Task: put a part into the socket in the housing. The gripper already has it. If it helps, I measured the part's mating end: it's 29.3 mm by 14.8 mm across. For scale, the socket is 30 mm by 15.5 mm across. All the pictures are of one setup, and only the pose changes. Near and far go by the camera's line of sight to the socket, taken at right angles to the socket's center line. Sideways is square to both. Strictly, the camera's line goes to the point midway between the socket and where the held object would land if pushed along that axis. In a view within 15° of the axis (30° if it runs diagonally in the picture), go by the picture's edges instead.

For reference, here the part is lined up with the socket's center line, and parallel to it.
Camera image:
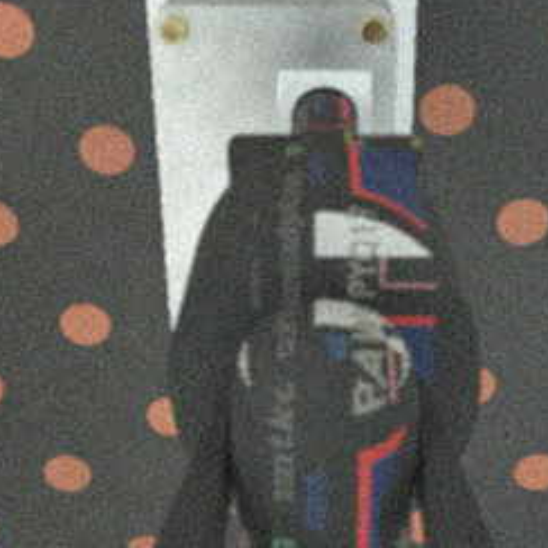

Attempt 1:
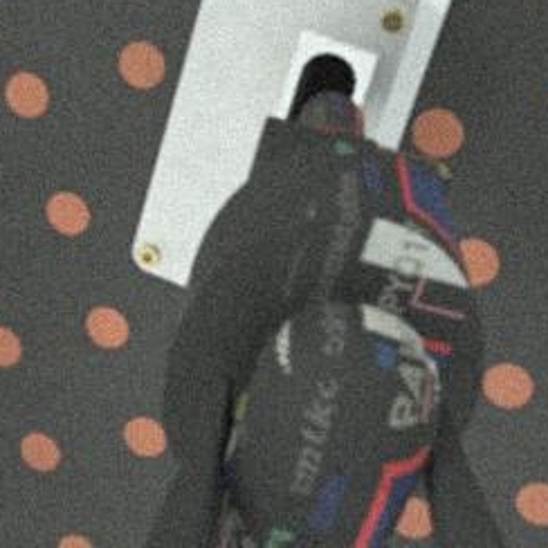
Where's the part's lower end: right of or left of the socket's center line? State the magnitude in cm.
0.55 cm right
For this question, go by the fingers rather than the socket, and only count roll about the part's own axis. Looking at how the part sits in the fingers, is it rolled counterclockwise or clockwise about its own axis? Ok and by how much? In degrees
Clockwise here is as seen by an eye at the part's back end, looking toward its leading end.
17° clockwise
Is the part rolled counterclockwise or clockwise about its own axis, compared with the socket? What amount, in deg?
0°
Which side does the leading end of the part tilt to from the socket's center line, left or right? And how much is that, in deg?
12° left
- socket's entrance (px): x=319, y=105

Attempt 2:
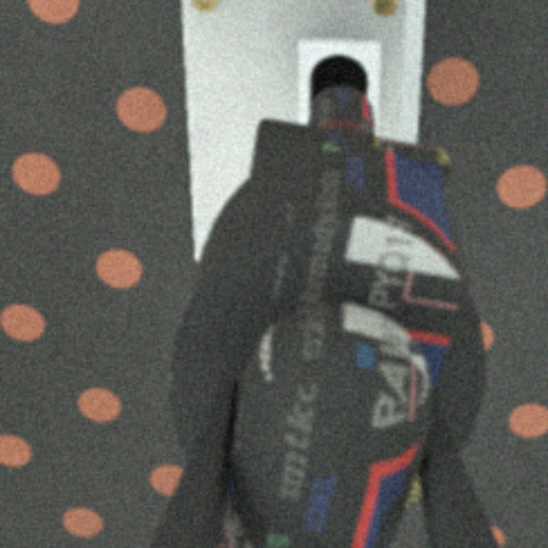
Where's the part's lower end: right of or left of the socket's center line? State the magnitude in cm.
0.02 cm left
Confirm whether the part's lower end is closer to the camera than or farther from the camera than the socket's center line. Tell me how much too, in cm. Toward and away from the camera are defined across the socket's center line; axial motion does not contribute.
0.20 cm closer
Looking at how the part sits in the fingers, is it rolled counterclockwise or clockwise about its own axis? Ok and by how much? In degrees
10° clockwise
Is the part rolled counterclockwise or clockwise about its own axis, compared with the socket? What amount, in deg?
9° clockwise
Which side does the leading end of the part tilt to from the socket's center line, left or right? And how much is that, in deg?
0°
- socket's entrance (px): x=338, y=107

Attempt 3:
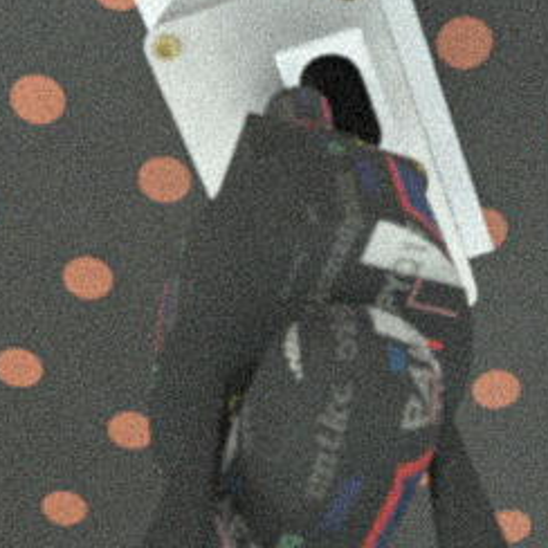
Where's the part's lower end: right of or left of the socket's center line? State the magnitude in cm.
1.29 cm left
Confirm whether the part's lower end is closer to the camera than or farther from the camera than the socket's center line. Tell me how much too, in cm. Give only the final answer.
0.44 cm farther
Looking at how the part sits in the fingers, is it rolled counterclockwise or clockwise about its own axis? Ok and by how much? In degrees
20° clockwise
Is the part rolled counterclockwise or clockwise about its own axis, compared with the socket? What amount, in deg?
40° clockwise
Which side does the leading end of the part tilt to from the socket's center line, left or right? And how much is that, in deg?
6° left
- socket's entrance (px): x=341, y=109

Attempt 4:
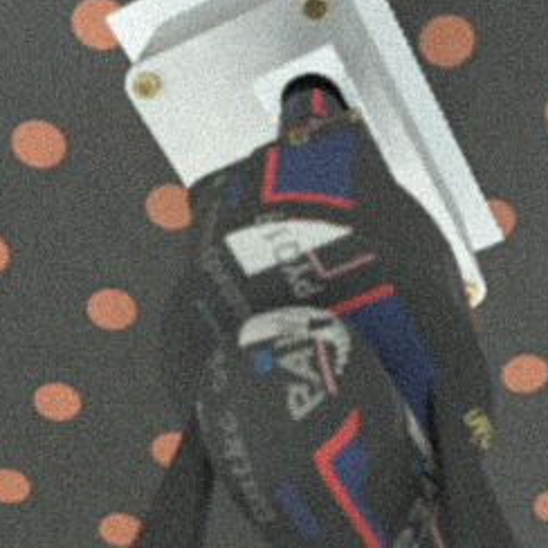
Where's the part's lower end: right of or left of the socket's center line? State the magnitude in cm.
0.00 cm
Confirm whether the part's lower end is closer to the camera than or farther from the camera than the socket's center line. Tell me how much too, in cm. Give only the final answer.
0.01 cm farther
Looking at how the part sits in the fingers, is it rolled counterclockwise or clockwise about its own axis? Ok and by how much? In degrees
26° counterclockwise
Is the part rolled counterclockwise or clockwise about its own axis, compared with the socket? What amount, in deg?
0°
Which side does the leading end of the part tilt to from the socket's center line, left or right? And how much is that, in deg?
0°
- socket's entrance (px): x=324, y=126

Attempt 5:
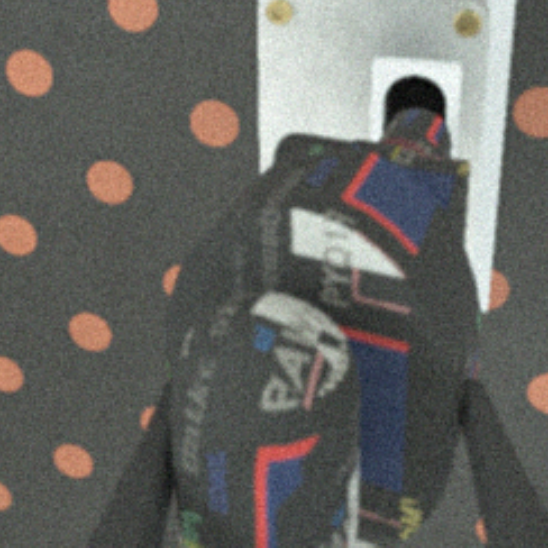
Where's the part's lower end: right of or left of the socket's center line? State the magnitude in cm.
0.23 cm right
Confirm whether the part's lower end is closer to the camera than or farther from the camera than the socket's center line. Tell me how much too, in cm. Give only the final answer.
0.18 cm farther
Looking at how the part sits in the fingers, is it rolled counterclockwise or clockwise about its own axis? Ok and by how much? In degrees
0°
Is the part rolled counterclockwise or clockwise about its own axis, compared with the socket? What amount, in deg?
1° counterclockwise
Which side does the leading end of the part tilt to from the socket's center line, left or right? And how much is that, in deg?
11° right
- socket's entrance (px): x=413, y=131

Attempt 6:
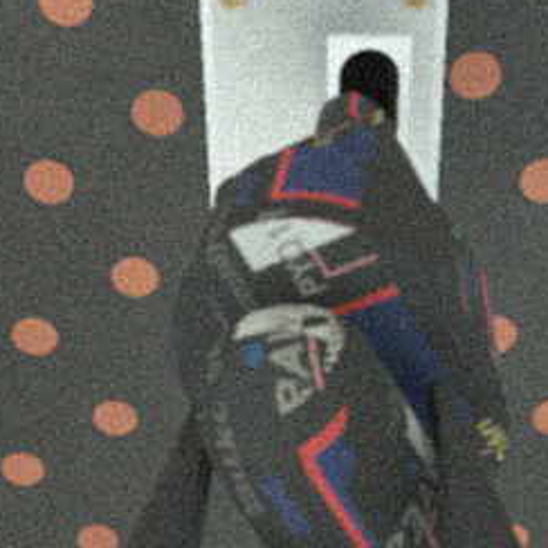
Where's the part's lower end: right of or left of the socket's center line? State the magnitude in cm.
0.20 cm left
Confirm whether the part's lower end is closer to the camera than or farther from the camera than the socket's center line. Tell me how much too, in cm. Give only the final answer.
0.16 cm farther
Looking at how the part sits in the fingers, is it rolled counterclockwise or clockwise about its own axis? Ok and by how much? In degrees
29° counterclockwise
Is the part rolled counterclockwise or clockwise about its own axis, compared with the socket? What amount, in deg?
29° counterclockwise
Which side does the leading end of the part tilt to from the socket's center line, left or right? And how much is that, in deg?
6° right
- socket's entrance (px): x=368, y=103

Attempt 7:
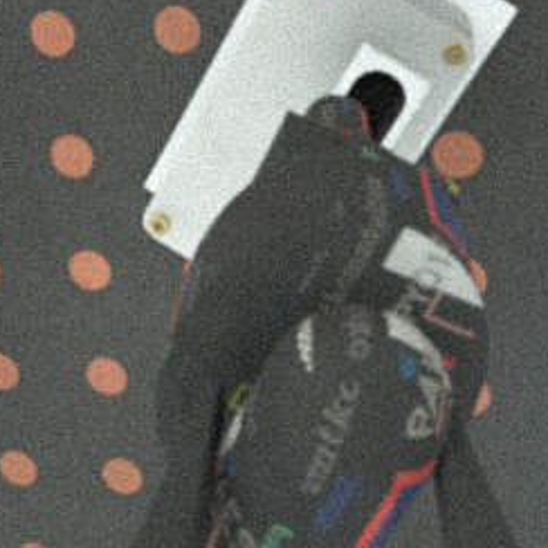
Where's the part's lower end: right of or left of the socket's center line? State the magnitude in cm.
0.76 cm left
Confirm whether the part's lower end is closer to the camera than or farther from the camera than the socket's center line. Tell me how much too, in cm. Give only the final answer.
0.14 cm closer
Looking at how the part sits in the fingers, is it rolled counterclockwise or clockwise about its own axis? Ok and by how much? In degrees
25° clockwise
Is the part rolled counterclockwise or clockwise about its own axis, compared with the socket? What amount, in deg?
4° counterclockwise
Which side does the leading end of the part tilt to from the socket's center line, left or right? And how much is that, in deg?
10° left
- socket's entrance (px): x=363, y=118
